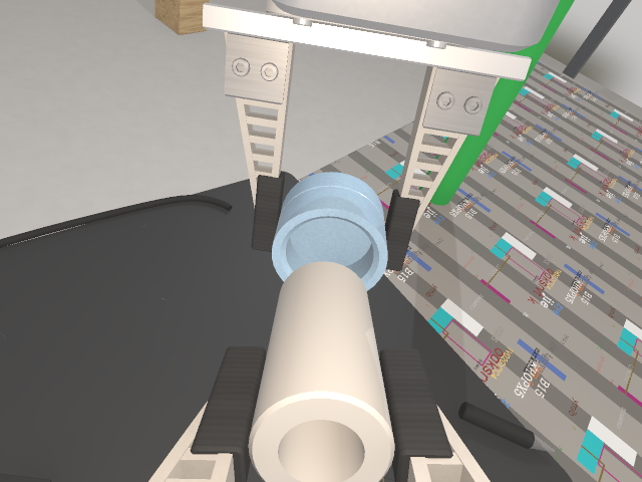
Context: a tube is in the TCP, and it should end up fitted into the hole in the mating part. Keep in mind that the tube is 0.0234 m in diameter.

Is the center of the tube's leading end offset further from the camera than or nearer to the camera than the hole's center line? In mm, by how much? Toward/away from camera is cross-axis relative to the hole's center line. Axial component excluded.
Nearer, 4.5 mm
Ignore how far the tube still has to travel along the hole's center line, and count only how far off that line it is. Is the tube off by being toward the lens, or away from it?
Toward the lens, 4.5 mm.
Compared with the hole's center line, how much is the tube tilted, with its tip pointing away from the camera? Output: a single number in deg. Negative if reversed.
14
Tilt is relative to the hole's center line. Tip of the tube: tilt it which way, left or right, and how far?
2° to the right
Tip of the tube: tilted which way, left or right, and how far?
2° to the left
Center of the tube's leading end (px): (323, 302)
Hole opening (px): (329, 258)
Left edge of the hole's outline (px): (285, 254)
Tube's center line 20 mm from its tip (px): (322, 347)
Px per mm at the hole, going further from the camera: 2.5
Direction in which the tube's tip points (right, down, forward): [0.01, -0.36, 0.93]
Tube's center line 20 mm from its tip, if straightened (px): (318, 363)
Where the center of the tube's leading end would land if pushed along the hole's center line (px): (327, 246)
